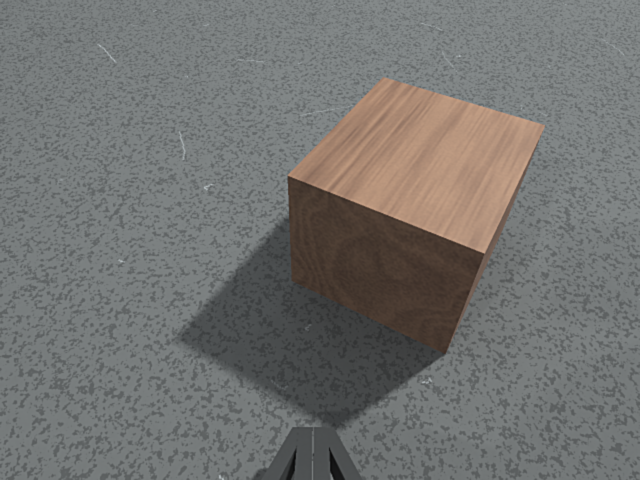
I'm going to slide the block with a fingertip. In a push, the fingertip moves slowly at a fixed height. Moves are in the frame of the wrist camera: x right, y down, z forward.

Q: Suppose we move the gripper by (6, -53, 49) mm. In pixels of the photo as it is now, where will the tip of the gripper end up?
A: (334, 221)

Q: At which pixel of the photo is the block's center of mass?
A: (412, 206)

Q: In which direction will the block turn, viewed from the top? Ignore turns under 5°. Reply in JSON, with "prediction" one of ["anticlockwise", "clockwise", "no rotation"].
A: {"prediction": "clockwise"}
